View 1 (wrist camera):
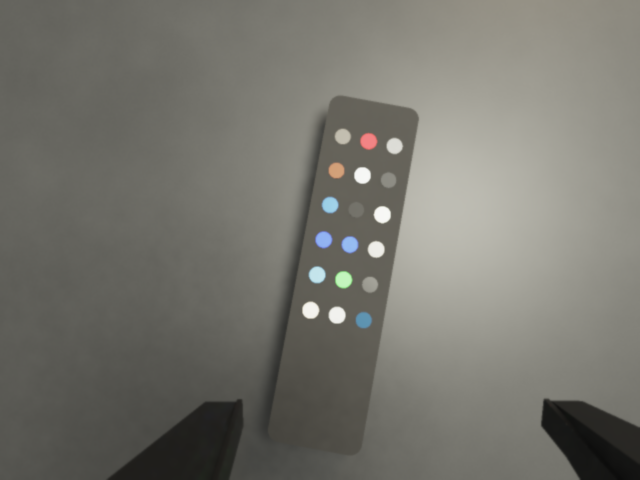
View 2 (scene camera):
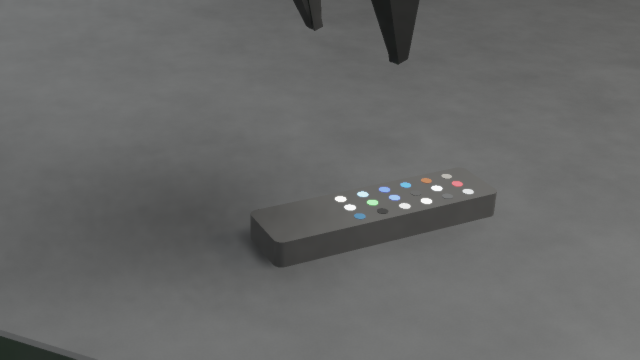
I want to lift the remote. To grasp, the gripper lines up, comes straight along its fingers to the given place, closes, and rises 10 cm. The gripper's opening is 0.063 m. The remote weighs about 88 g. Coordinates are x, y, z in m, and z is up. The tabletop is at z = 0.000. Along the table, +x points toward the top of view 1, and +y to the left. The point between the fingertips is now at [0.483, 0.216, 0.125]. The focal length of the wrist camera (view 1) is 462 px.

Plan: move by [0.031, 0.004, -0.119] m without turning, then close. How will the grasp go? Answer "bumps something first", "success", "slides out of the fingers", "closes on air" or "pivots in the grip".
success

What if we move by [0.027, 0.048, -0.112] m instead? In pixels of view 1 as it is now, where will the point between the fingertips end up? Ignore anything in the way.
[248, 277]

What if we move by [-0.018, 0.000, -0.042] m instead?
[370, 431]
